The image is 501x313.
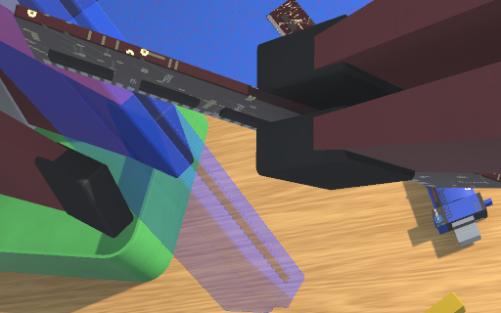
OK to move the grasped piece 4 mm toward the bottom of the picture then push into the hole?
Not yet. Swing the grasped piece's back end 32° away from the viewer, pivoting on its leading end. Roll it 31° clockwise, as seen from its back end. Then make that move, and push it straight in.

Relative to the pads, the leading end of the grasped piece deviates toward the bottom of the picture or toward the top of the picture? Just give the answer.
up

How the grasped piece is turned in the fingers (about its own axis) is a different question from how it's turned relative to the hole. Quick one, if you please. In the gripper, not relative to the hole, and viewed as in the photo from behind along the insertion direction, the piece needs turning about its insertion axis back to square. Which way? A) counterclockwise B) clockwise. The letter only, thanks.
A

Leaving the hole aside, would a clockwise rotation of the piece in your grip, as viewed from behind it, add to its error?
Yes

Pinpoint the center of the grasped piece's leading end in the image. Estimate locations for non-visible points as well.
x=260, y=128

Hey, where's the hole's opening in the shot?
x=192, y=160

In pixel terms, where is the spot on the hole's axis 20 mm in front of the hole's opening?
x=255, y=147

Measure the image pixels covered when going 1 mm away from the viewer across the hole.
3.5

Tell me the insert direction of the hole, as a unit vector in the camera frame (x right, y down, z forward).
[-0.77, -0.01, 0.63]

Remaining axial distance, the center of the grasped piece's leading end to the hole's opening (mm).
22 mm

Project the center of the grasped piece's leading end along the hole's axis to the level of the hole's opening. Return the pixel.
x=190, y=143
